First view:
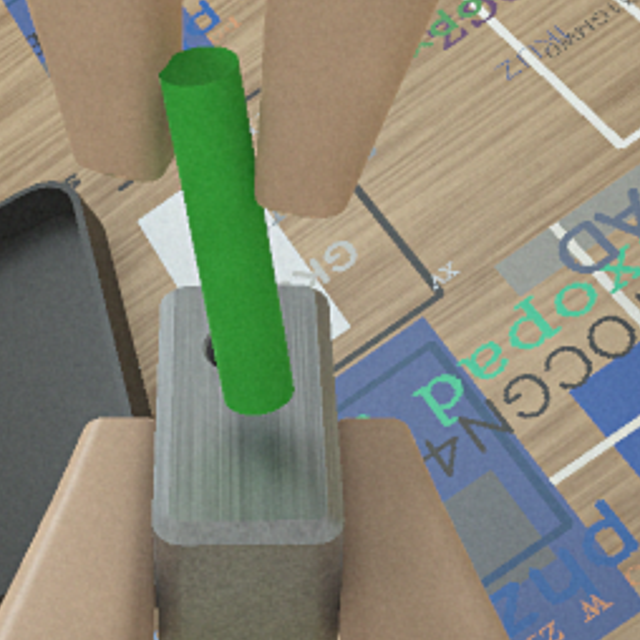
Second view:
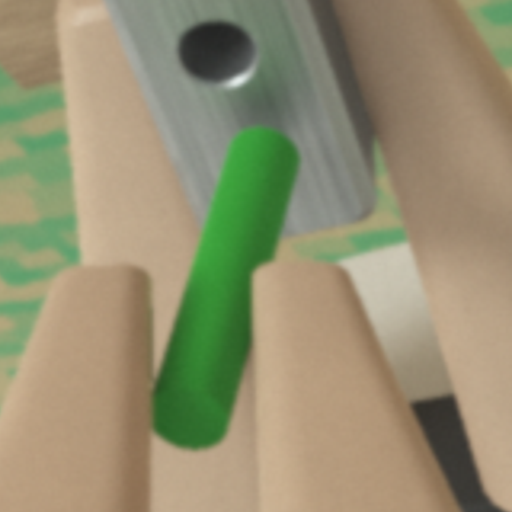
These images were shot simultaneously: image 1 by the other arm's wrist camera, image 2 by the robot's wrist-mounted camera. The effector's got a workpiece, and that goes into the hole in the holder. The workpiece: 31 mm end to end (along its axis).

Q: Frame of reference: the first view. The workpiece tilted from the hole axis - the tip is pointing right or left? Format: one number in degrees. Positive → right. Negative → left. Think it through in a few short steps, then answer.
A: Tip at (258, 392)
30 mm back along its center line: (199, 73)
If it were straight, that would be at (260, 90)
The difference has a component of 61.4 px left
At about 13.98 px/mm, that's 61.4 / 13.98 = 4.4 mm
Its rear end leans asin(4.4 / 30) = 8° that way, so its tip points right
So: 8
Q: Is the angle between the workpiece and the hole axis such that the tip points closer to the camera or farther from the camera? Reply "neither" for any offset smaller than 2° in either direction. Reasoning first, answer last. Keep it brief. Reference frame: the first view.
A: Tip at (258, 392)
30 mm back along its center line: (199, 73)
If it were straight, that would be at (260, 90)
The difference has a component of 22.0 px farther from the camera
At about 7.91 px/mm, that's 22.0 / 7.91 = 2.8 mm
Its rear end leans asin(2.8 / 30) = 5° that way, so its tip points closer to the camera
So: Closer
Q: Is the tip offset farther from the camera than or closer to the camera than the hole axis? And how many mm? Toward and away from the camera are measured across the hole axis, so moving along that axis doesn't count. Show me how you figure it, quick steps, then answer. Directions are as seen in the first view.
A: The first view: tip at (258, 392), hole at (241, 347)
The second view: tip at (264, 156), hole at (216, 54)
Let g be the gap along the axis, d the offset away from the first view's camera, and s the offset to the right in the first view
s ≈ 1.4 mm
In the first view it looks -3.7 mm out along the axis: 0.73 g + 0.68 d = -3.7
In the second view it looks 8.0 mm out along the axis: 0.61 g - 0.75 d - 0.25 s = 8.0
Solving: g = 3.0 mm, d = -8.7 mm
So: Closer, 8.7 mm
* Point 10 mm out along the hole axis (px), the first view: (241, 259)
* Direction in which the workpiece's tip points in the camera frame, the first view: [0.15, 0.80, 0.59]
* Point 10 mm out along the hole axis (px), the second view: (213, 135)
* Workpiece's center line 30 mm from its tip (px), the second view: (189, 413)
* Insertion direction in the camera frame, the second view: [0.04, -0.63, 0.77]
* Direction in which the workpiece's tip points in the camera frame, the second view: [0.21, -0.59, 0.78]
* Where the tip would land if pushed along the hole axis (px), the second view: (264, 132)
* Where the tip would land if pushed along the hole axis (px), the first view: (258, 418)
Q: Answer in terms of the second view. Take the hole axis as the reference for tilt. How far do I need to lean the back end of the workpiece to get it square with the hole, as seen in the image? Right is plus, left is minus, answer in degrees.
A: 10°
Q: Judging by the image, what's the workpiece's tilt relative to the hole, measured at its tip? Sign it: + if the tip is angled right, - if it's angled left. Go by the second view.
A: 10°
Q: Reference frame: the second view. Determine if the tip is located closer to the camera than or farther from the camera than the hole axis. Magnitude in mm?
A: Farther, 7.9 mm
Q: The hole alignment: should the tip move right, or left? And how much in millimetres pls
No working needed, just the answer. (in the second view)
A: Left, 4.0 mm
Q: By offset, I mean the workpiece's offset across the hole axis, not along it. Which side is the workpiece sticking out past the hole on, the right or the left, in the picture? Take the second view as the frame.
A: right
